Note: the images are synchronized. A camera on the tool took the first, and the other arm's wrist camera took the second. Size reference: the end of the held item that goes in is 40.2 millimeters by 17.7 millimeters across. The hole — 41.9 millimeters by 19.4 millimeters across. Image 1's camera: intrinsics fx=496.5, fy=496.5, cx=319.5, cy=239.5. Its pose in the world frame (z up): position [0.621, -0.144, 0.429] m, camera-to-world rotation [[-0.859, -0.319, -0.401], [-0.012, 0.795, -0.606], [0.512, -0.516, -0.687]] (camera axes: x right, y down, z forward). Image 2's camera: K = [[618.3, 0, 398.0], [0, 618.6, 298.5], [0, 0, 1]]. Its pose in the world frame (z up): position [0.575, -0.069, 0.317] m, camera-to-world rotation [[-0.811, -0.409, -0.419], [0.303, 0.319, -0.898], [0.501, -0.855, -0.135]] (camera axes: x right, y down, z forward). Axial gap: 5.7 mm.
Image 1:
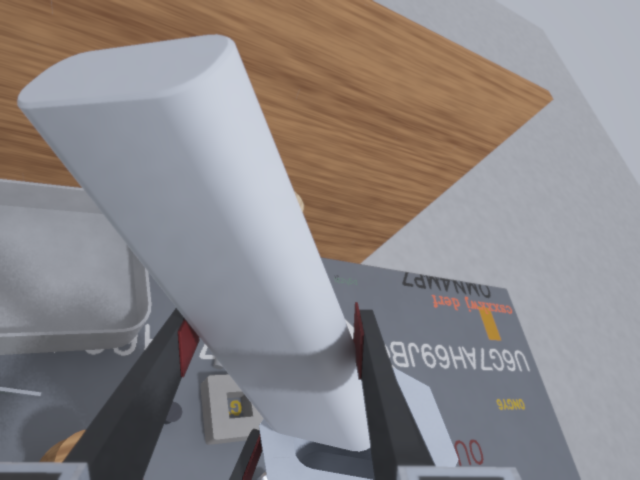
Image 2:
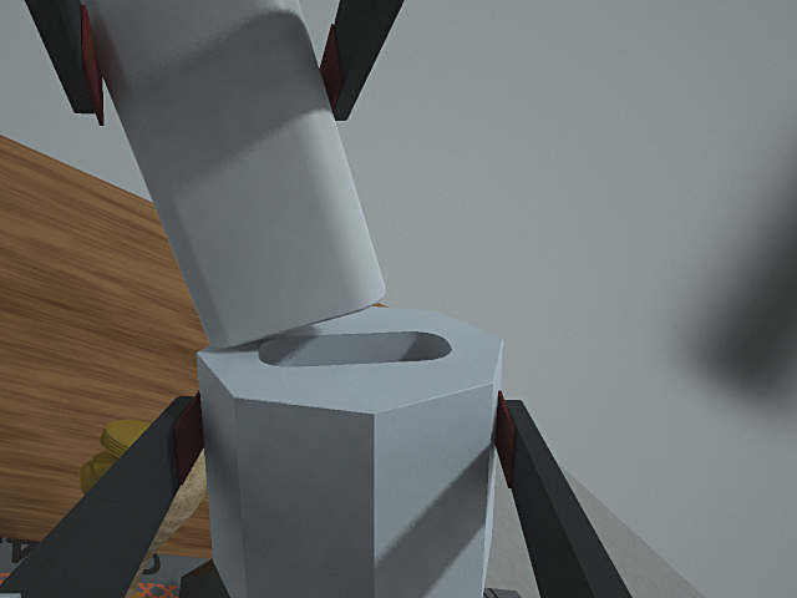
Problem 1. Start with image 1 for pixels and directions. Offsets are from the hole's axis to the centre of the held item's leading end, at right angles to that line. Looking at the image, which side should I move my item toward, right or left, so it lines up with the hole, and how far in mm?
Right, 11.9 mm
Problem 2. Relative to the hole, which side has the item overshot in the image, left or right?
Left
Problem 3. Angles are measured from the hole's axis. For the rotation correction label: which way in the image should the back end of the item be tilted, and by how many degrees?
Right, 17°
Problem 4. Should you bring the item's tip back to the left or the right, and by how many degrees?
The left, 17°
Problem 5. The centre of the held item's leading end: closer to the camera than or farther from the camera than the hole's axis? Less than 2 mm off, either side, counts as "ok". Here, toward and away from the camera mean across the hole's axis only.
Farther
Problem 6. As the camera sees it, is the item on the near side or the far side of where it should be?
the far side
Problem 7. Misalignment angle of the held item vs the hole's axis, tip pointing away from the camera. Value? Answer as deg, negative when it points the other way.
-1
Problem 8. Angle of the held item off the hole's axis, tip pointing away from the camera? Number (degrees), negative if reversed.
-1
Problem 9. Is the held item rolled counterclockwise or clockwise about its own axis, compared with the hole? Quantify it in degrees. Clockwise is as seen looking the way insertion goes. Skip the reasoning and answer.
Clockwise, 9°
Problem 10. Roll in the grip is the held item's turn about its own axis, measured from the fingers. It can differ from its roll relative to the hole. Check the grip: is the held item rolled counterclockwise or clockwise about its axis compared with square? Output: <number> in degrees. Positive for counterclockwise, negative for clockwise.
-19
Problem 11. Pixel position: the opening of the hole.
[356, 445]
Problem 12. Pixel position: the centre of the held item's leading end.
[323, 417]
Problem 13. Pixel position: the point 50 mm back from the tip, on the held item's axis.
[276, 336]
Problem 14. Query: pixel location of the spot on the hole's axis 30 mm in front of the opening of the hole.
[363, 410]
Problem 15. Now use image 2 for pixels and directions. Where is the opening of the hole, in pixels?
[355, 347]
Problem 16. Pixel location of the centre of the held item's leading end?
[299, 317]
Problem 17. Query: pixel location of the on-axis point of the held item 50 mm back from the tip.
[219, 88]
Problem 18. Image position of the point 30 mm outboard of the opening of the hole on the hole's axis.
[354, 210]
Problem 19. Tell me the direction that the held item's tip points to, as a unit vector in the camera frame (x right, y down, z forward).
[0.27, 0.92, 0.28]
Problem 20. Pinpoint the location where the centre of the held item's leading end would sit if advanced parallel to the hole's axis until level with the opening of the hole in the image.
[300, 341]
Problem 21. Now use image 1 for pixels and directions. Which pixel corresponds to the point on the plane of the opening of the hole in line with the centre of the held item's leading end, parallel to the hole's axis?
[323, 423]
